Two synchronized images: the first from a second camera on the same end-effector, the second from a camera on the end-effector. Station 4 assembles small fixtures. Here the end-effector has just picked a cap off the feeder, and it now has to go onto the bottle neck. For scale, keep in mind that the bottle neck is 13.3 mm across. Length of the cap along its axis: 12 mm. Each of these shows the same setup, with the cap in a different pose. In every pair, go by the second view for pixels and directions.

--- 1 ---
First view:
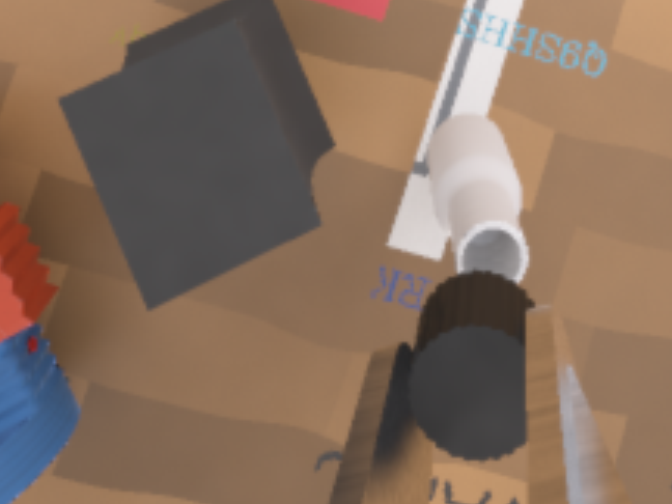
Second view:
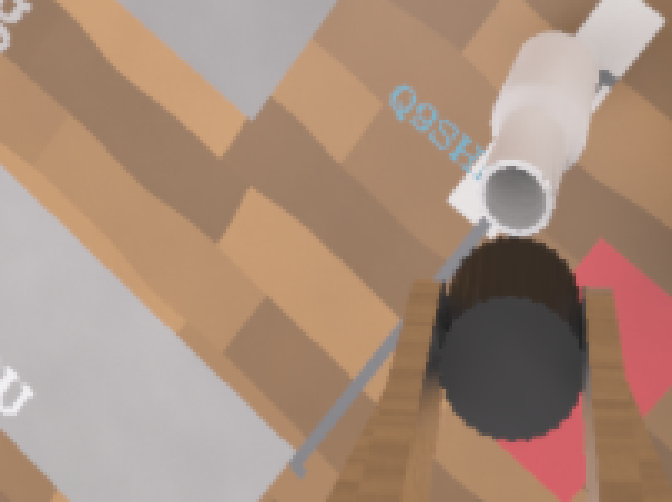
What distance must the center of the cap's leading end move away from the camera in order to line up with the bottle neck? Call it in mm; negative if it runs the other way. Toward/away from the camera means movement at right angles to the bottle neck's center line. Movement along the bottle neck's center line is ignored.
-1
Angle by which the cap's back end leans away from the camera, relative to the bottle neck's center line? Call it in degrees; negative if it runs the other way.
-3.8
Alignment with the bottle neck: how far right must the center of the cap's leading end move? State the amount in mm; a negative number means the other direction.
-5
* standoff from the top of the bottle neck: 20 mm

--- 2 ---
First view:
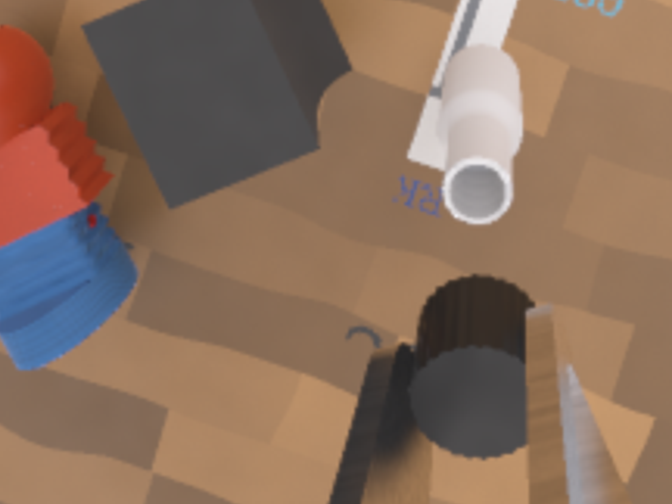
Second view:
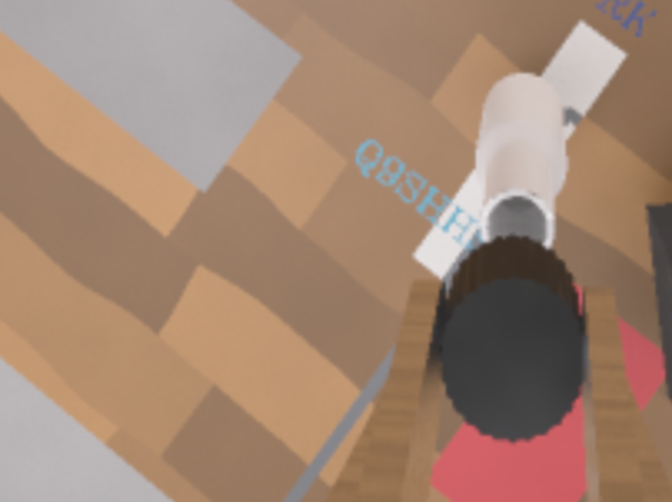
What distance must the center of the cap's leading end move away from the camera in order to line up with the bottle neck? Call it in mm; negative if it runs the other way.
4
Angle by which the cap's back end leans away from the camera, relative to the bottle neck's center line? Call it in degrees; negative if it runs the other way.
-6.5
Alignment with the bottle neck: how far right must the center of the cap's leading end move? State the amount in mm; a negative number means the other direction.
0
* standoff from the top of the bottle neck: 27 mm

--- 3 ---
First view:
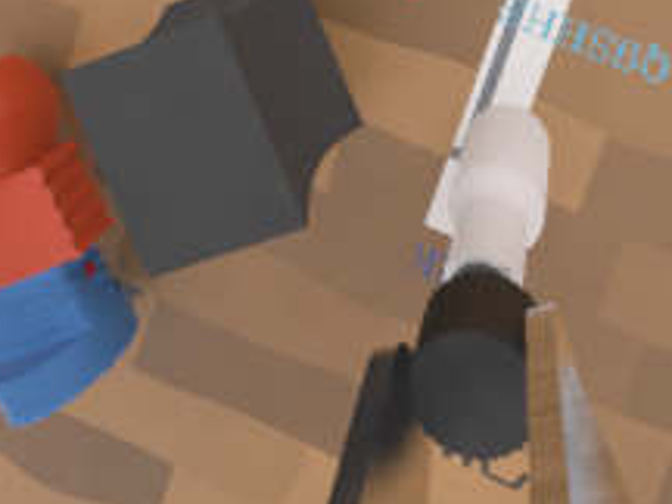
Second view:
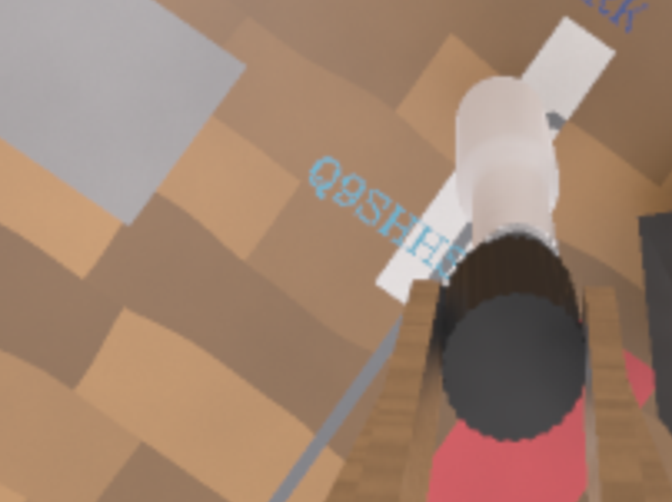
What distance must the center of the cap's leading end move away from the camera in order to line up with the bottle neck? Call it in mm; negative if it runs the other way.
0
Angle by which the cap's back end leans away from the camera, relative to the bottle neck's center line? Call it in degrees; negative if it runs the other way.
0.0
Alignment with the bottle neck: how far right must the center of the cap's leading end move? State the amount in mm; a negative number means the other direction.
2
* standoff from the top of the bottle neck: 8 mm

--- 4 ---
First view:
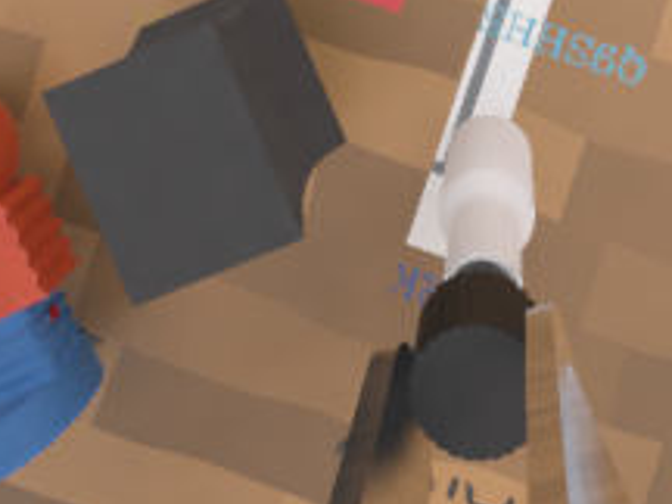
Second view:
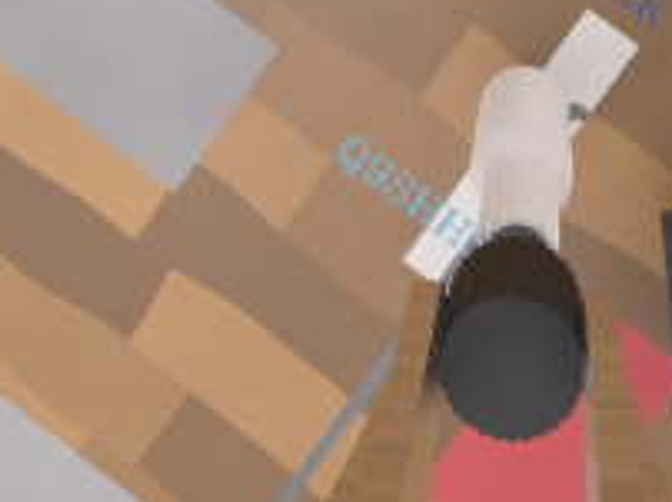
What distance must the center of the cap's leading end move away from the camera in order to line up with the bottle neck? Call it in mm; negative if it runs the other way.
0
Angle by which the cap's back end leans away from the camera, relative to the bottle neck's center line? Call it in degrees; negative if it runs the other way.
0.0
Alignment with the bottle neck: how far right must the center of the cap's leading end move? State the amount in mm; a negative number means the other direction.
0
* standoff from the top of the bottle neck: 9 mm

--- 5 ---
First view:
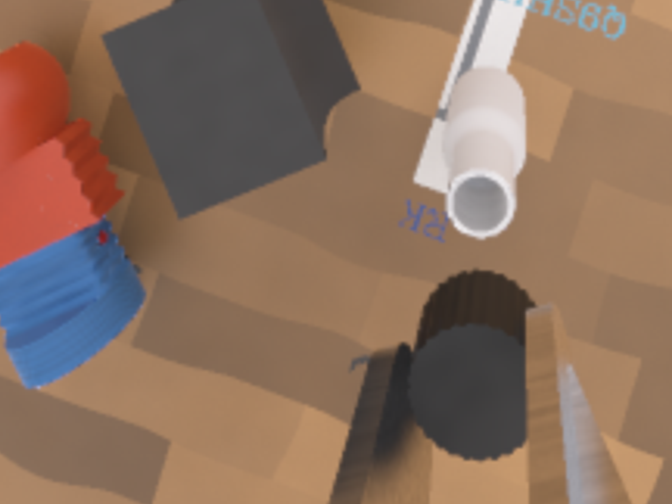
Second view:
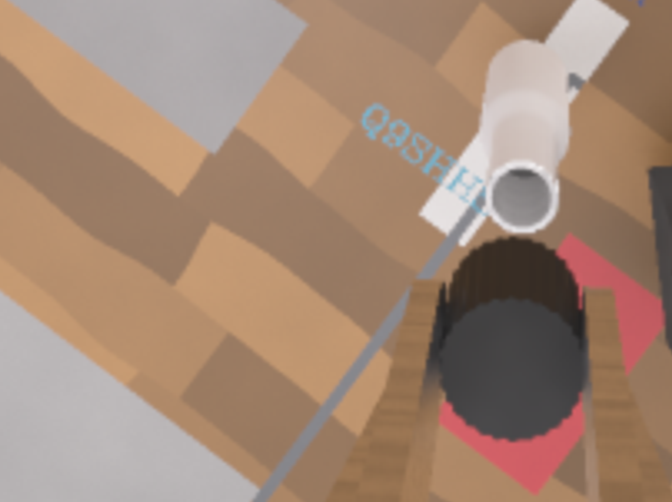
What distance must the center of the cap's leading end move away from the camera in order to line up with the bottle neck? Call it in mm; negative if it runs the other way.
3
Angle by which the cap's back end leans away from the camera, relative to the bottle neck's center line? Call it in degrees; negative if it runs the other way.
1.0
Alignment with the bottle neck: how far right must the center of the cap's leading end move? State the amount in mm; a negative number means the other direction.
0
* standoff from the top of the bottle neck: 29 mm
